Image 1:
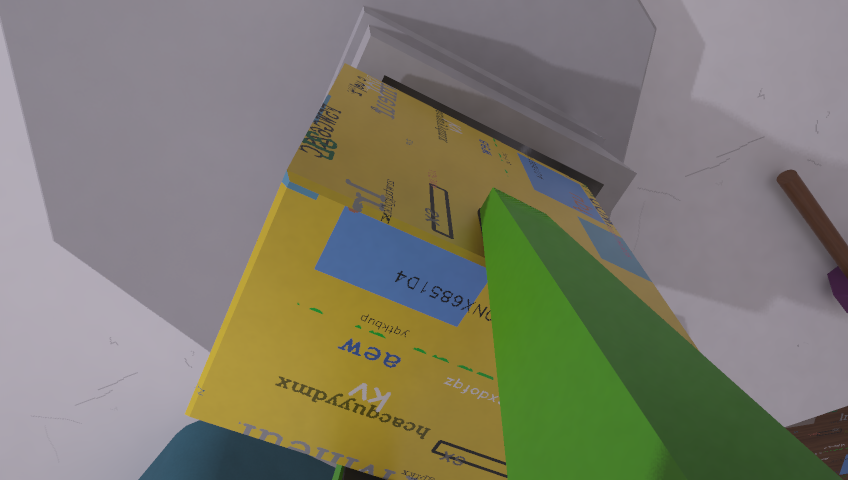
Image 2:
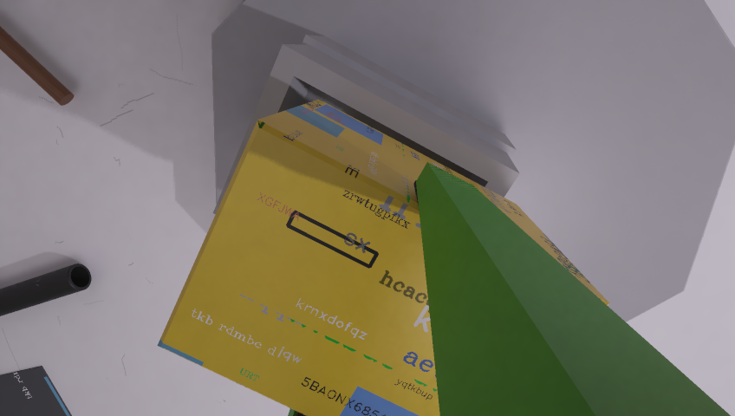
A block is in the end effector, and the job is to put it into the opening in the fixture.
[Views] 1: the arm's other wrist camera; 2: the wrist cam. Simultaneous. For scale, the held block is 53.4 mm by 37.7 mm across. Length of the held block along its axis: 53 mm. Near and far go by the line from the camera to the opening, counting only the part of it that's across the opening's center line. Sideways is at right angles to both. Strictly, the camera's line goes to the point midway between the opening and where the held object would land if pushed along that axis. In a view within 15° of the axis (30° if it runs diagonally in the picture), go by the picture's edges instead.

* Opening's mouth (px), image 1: (458, 210)
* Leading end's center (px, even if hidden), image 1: (427, 205)
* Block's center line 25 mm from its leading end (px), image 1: (430, 269)
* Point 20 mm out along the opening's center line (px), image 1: (475, 251)
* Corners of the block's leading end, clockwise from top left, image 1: (347, 67), (580, 185), (490, 312), (279, 224)
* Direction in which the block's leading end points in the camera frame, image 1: [-0.01, -0.49, 0.87]
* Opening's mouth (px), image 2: (356, 194)
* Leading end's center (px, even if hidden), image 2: (382, 218)
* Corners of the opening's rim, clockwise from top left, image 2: (293, 75), (488, 181), (412, 299), (237, 206)
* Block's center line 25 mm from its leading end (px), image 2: (379, 255)
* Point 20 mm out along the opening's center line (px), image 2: (341, 221)
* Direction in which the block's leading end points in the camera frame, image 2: [0.05, -0.27, 0.96]
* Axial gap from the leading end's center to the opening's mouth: 5.8 mm
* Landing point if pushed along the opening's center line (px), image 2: (384, 210)
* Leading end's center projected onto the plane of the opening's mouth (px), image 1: (424, 194)
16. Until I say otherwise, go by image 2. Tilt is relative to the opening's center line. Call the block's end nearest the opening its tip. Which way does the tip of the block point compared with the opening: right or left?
Left
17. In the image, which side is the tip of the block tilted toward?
Left
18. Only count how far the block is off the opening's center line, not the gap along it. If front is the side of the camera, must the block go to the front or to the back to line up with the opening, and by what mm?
To the front, 0.9 mm.
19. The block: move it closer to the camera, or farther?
Closer
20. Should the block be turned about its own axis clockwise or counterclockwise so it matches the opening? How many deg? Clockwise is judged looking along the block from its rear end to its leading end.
0 deg
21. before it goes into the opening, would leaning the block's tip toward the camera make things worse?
no
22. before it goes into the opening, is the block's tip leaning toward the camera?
no
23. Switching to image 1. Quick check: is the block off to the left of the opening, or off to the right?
It's off to the left.
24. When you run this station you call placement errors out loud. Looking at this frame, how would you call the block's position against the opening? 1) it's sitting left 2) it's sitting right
1
